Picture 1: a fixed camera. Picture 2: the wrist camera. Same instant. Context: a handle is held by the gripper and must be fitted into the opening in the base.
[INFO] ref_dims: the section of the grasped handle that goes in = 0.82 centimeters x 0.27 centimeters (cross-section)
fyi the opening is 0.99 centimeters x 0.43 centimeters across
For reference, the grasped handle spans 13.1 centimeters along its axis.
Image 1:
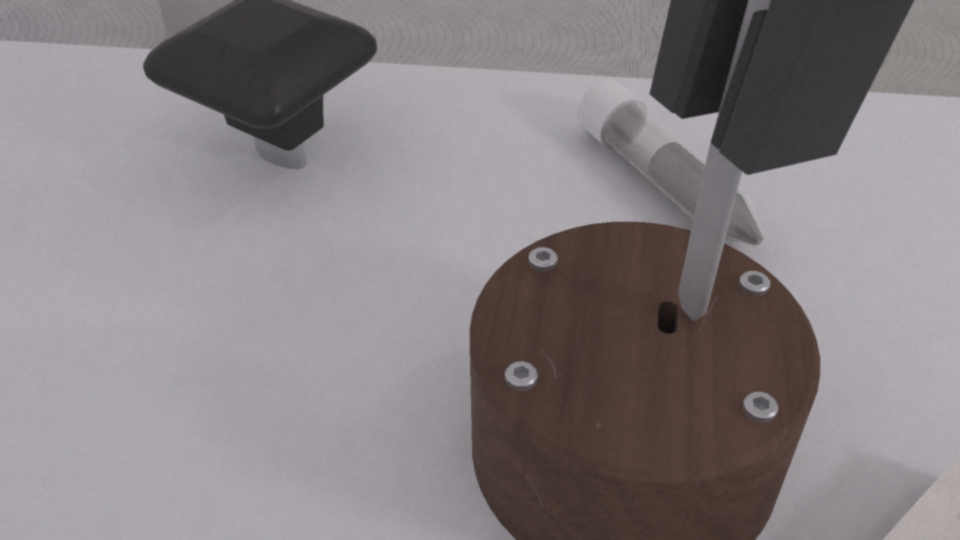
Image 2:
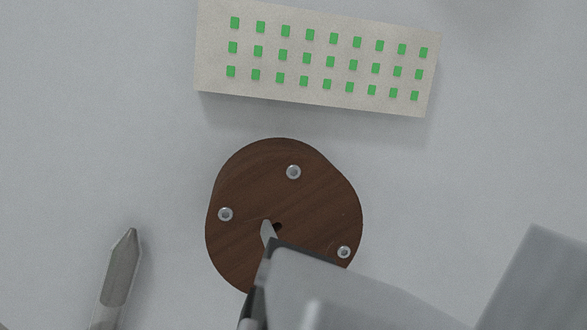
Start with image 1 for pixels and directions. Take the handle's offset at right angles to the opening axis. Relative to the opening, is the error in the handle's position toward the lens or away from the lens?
Away from the lens
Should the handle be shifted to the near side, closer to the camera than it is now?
Yes
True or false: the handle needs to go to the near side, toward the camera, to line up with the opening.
True
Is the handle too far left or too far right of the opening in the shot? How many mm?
Right, 4.4 mm
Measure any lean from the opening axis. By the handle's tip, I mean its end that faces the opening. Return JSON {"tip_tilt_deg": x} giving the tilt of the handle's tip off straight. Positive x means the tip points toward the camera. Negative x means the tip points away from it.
{"tip_tilt_deg": -5.7}
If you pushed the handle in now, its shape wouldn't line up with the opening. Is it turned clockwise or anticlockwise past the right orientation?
It's turned anticlockwise past it.
